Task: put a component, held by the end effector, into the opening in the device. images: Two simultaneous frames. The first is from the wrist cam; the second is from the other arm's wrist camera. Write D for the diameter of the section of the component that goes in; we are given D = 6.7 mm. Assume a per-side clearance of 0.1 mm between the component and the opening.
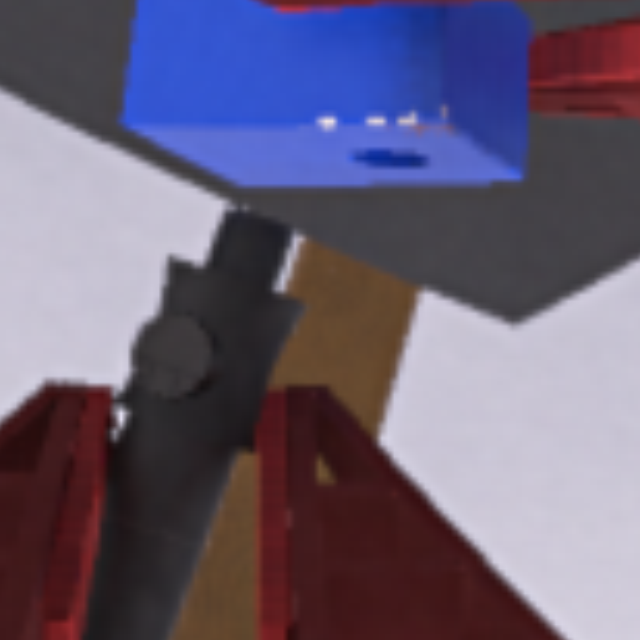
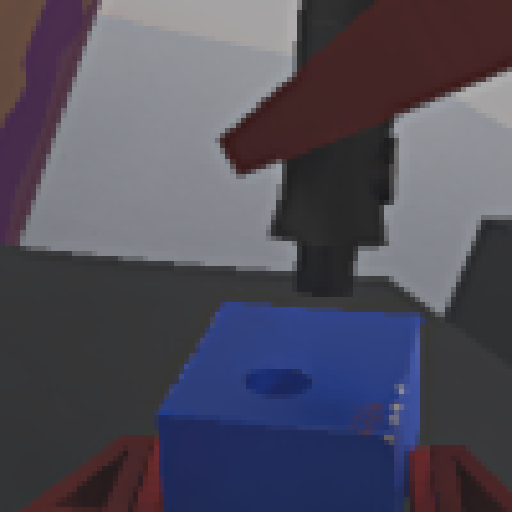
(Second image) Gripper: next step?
Swing the component's rear end 4° left and 14° to the near side, pivoting on its tip. Shift the component 4.9 mm left and 9.9 mm to the near side. Then slide it straight in.
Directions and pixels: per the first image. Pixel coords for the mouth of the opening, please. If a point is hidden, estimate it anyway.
[390, 159]
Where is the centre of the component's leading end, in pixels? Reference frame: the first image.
[260, 218]
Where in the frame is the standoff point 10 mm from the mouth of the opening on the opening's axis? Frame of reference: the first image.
[382, 269]
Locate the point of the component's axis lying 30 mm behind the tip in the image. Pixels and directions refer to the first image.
[146, 530]
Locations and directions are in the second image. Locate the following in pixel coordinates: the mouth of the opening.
[278, 381]
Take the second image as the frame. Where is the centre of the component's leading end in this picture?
[324, 292]
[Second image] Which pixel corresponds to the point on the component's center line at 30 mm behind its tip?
[344, 23]
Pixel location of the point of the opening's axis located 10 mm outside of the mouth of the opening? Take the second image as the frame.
[277, 294]
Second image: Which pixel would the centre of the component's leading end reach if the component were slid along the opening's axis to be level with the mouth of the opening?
[324, 342]
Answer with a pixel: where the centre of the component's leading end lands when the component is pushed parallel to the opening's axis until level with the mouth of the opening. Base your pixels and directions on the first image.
[266, 153]
